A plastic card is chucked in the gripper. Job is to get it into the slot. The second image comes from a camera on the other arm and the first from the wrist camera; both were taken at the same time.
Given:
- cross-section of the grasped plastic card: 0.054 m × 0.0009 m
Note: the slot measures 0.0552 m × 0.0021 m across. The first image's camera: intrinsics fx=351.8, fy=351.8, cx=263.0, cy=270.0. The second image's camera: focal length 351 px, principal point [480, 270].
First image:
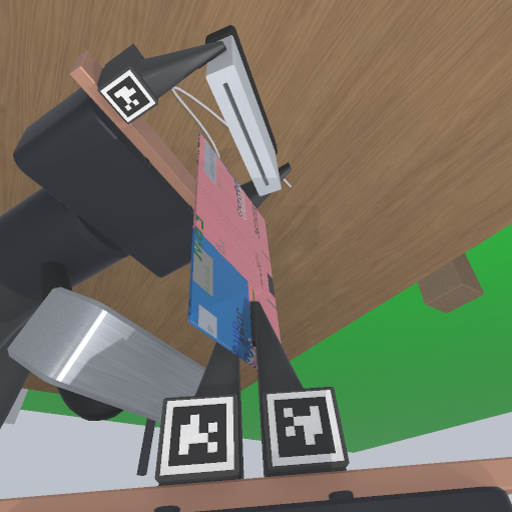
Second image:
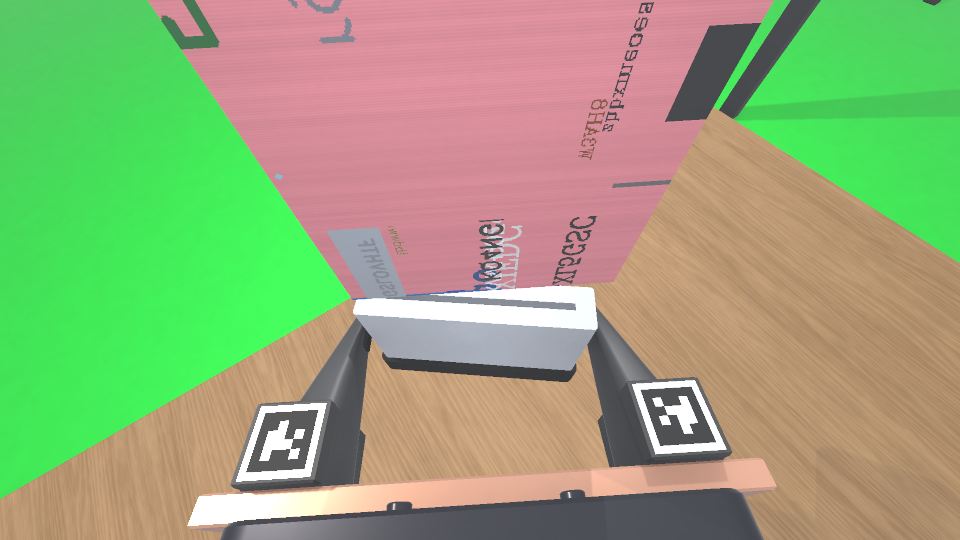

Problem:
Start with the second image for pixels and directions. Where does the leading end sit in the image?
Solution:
[483, 289]
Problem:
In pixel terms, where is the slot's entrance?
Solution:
[474, 300]
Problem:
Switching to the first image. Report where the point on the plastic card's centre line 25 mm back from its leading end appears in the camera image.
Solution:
[237, 219]
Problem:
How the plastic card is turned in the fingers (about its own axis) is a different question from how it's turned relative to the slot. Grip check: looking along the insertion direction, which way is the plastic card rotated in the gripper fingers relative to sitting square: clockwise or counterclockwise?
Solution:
Counterclockwise
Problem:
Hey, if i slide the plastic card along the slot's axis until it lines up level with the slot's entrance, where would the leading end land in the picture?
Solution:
[234, 153]
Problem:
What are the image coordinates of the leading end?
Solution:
[235, 181]
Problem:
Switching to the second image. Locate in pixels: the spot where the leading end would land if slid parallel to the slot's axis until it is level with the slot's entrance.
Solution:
[485, 331]
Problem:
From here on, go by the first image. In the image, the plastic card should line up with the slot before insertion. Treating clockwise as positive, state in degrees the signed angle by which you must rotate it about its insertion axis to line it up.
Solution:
+9°
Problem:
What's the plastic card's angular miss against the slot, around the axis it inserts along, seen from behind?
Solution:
9 degrees counterclockwise
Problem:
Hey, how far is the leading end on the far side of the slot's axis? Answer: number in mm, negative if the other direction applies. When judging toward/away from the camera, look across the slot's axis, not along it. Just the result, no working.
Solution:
6.6
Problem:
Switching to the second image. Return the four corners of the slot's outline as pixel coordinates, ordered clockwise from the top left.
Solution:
[378, 291], [574, 303], [574, 310], [376, 298]
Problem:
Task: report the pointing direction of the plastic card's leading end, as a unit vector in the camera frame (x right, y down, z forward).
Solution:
[0.02, 0.55, 0.84]
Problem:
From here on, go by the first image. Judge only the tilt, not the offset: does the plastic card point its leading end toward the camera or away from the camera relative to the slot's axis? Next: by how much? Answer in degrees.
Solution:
0 deg
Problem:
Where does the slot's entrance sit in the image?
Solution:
[248, 140]
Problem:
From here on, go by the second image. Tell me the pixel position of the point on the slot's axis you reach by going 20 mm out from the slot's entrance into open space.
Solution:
[470, 259]
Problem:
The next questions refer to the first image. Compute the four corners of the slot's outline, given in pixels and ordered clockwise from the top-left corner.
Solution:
[222, 84], [227, 83], [269, 184], [265, 185]
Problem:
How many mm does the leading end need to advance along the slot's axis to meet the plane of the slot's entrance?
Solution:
22.5 mm
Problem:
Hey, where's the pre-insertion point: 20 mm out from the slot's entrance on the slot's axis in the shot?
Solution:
[250, 164]
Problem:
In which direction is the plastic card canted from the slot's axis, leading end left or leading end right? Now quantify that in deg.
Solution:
1 deg left
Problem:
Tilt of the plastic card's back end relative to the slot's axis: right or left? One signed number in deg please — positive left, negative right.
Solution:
-1
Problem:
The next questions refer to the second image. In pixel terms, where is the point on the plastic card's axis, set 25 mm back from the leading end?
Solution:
[481, 204]
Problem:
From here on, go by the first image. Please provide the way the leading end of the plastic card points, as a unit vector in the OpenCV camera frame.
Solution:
[-0.09, -0.77, 0.64]
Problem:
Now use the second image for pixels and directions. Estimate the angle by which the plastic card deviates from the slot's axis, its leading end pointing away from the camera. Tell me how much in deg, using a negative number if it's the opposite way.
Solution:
-1
